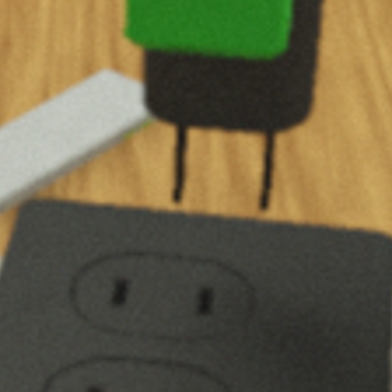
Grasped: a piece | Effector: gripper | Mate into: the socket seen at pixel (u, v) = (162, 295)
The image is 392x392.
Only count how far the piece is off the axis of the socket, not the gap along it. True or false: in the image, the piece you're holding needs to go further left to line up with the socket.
True

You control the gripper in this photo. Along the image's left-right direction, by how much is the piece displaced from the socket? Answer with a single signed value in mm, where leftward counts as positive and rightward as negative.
-7.8 mm

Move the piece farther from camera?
No

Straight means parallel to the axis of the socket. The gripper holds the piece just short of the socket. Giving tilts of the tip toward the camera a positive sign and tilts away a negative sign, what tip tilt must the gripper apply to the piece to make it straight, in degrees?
+6°

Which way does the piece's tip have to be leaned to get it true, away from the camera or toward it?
Toward

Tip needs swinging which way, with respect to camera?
Toward the camera.
